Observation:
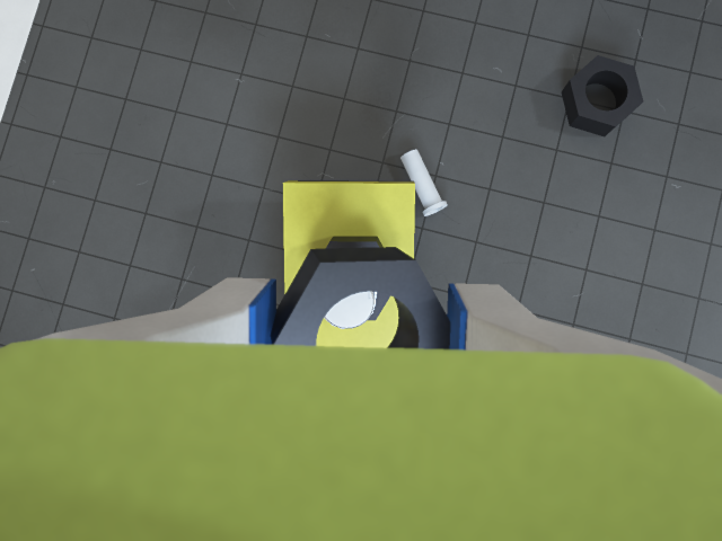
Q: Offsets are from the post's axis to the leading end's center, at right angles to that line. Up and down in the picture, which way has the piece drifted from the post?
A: Up
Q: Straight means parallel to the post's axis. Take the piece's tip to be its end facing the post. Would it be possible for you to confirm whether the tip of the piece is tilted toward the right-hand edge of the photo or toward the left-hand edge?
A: It is tilted toward the left-hand edge.
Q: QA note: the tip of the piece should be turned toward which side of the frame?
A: Right
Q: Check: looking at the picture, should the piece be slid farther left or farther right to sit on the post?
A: Farther left
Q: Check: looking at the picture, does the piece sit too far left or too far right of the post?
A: Too far right
